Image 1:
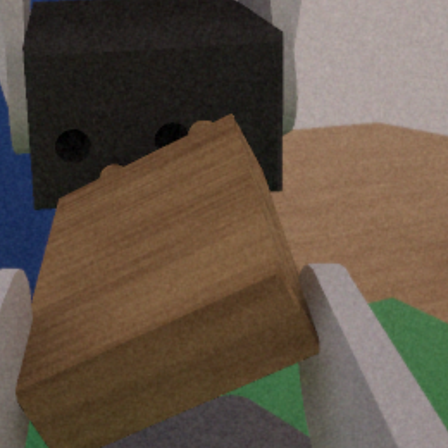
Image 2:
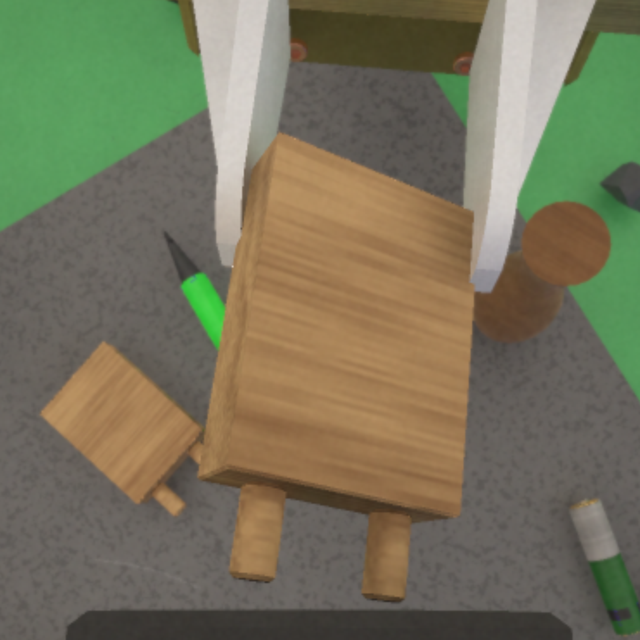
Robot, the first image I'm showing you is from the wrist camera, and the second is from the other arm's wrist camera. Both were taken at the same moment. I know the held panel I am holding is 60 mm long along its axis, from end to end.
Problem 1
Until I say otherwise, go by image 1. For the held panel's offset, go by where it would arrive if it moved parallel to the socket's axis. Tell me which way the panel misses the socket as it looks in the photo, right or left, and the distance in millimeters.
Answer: Right, 6.0 millimeters

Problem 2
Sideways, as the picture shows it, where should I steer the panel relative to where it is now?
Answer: Further left

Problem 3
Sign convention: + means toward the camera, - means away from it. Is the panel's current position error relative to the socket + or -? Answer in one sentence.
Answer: The error is -.

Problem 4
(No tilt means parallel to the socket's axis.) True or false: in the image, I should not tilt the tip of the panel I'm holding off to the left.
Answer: False

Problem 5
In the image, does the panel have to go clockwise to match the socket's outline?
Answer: Yes.

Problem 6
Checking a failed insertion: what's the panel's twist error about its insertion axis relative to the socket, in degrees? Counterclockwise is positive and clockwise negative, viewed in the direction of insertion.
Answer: 27°

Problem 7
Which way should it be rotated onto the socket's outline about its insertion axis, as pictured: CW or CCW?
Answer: CW

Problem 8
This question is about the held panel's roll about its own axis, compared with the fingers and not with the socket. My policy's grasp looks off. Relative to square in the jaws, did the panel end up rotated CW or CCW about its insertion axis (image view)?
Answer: CCW

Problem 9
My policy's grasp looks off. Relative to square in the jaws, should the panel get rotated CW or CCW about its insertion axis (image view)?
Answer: CW
